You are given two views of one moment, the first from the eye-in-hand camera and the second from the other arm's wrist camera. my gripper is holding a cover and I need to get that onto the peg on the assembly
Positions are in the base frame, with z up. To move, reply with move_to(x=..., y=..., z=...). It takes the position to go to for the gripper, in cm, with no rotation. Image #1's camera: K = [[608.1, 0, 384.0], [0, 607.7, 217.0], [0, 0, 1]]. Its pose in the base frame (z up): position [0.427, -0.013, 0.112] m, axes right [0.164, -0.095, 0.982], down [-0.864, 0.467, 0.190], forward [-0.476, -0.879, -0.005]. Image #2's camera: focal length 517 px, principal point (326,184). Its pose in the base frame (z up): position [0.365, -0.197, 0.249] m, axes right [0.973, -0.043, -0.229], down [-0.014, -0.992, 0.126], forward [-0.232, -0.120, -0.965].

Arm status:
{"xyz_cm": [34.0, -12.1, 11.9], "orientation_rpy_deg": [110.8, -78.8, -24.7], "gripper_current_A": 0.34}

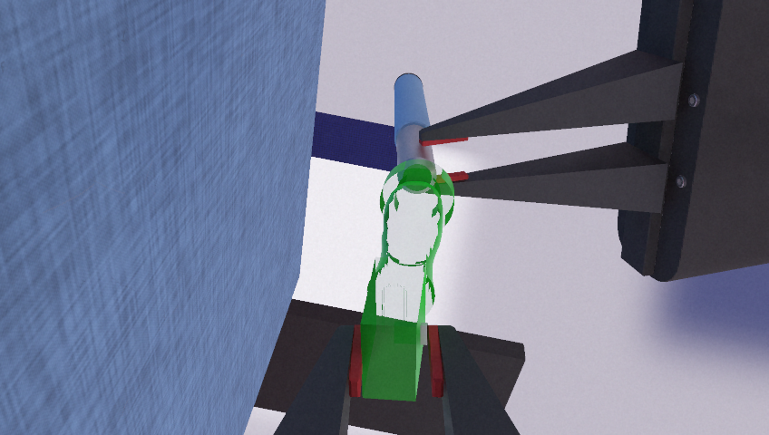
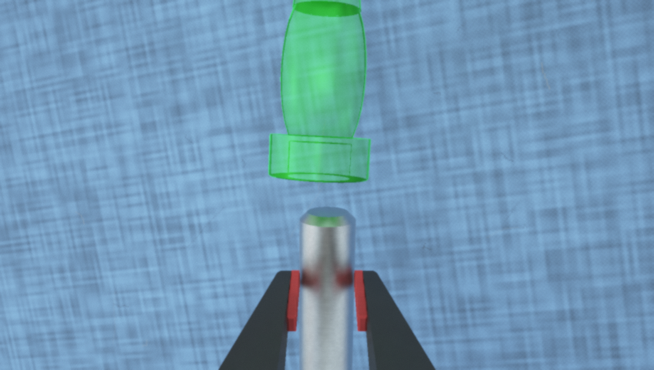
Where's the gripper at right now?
[34.0, -12.1, 11.9]
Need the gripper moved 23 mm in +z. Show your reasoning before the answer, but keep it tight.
Now at [34.0, -12.1, 11.9]
Move by [0.0, 0.0, 2.3]
x: 34.0 + 0.0 = 34.0
y: -12.1 + 0.0 = -12.1
z: 11.9 + 2.3 = 14.2
=> move_to(x=34.0, y=-12.1, z=14.2)
